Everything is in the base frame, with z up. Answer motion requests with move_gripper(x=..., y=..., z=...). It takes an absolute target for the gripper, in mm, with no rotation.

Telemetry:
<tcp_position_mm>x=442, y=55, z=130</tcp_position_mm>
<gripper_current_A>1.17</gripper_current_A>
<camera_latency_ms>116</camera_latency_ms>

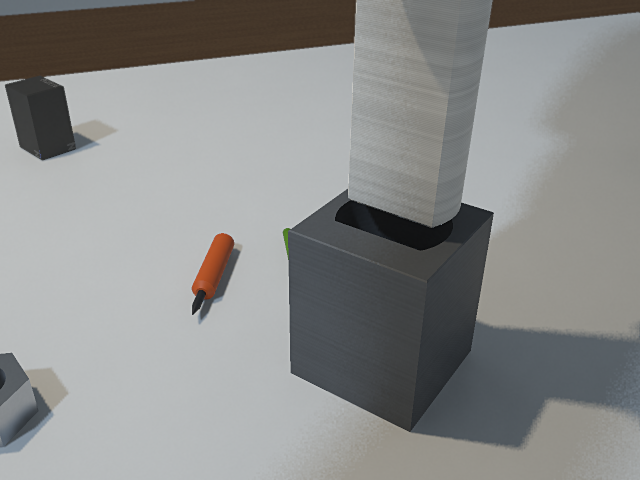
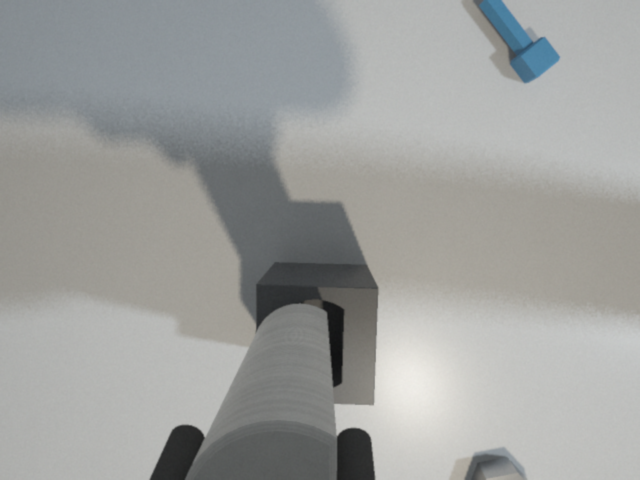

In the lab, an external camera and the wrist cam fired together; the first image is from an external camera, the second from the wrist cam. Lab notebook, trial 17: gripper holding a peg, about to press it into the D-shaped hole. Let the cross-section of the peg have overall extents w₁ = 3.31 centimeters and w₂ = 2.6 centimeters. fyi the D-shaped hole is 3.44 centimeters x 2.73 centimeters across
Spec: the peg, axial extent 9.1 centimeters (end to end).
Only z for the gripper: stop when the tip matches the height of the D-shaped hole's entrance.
move_gripper(x=442, y=55, z=126)
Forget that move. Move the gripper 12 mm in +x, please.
move_gripper(x=454, y=55, z=130)
